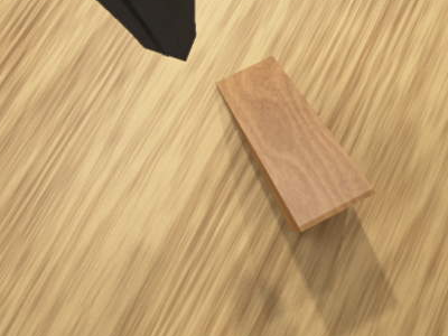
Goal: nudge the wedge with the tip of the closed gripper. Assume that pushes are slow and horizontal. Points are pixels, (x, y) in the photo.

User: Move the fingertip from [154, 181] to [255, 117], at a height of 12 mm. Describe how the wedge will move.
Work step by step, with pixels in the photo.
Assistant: In the photo, it goes mostly right.
The center of mass is at [295, 156].
The push's line passes above the center of mass.
Pushing right, above the center of mass, turns it clockwise.
Answer: It slides, and turns clockwise by about 20° (seen from above).
